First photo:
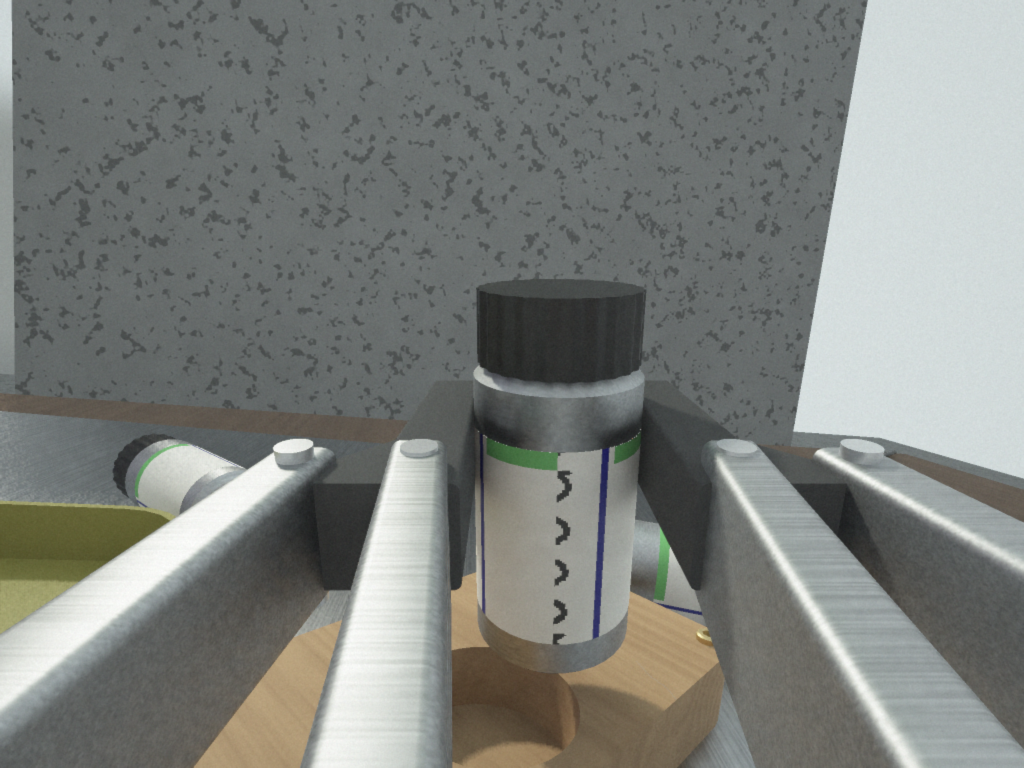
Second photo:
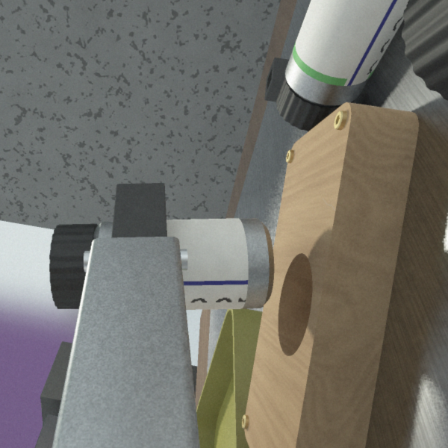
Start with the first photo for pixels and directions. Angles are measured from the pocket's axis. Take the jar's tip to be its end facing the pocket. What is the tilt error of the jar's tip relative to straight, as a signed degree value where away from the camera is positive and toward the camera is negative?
+10°
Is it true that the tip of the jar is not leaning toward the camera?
Yes
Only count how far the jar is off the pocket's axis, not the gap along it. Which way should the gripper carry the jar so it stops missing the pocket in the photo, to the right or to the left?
It should carry it to the left.
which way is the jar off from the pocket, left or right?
right
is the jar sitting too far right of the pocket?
yes
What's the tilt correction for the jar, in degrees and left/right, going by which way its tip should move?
5° left
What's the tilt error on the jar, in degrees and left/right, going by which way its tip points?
5° right
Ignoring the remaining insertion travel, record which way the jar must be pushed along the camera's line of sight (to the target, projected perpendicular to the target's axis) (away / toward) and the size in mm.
Toward, 7 mm
